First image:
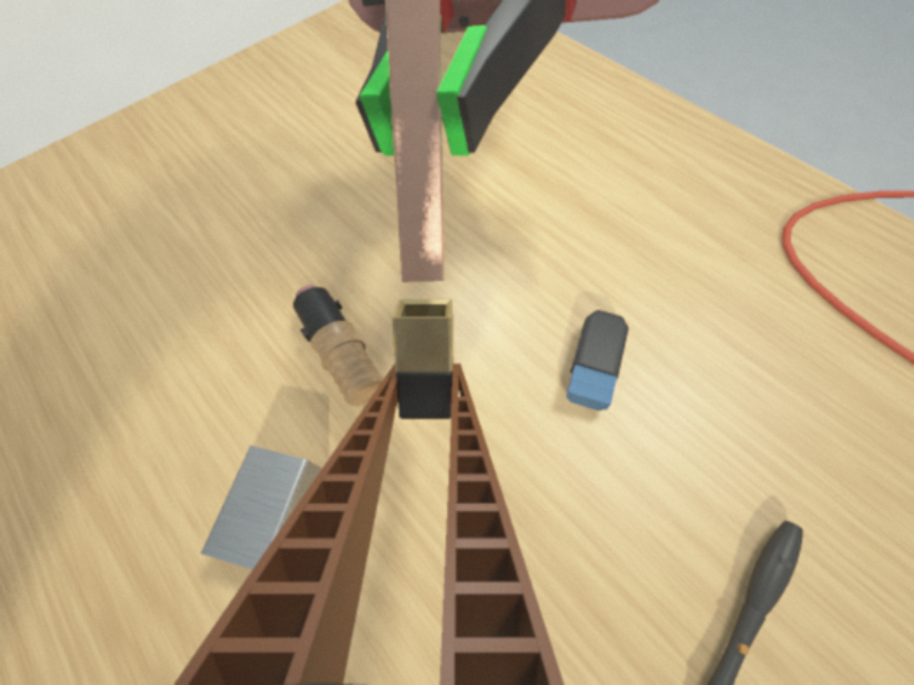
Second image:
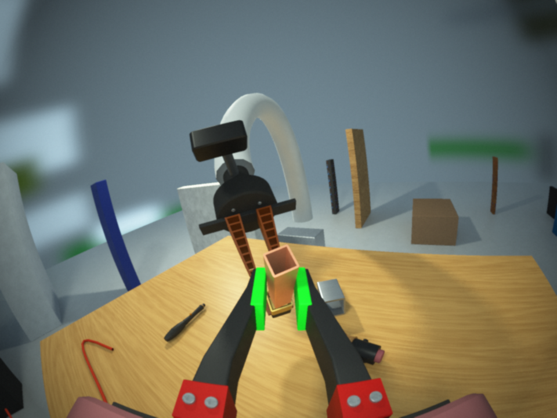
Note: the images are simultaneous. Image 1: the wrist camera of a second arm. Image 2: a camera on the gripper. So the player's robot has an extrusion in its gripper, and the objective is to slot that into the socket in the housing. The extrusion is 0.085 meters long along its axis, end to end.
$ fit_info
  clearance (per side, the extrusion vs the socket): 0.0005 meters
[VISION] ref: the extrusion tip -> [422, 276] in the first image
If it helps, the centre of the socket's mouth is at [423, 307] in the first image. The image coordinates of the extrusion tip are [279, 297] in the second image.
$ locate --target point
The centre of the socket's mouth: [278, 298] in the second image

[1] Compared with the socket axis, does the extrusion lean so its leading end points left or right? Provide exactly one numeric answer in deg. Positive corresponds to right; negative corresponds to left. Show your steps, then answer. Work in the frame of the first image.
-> Leading end at [422, 276]
50 mm back along its center line: [417, 121]
If it were straight, that would be at [417, 121]
The difference has a component of 0.0 px right
At about 3.18 px/mm, that's 0.0 / 3.18 = 0.0 mm
Its tail end leans asin(0.0 / 50) = 0° that way
=> 0

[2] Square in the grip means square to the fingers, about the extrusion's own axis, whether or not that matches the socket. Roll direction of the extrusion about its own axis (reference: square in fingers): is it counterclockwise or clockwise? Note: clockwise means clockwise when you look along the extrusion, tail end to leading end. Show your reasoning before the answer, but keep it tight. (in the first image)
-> Across its leading end, its midline runs from [401, 276] to [443, 275]
Square in the fingers, that would run from [403, 274] to [442, 277]
So it's rolled about 24° counterclockwise
=> counterclockwise

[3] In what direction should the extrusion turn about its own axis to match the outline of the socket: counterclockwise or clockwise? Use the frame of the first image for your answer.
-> clockwise
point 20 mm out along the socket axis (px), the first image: [421, 253]
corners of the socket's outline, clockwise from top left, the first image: [404, 300], [446, 300], [444, 315], [399, 315]
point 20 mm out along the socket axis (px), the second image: [278, 292]
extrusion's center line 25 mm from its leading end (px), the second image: [280, 290]
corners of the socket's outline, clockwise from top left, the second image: [267, 293], [284, 287], [289, 303], [273, 308]
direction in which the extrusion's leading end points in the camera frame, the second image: [0.00, 0.59, 0.81]
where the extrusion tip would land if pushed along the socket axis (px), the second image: [279, 300]
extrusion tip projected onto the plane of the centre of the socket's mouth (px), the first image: [423, 305]
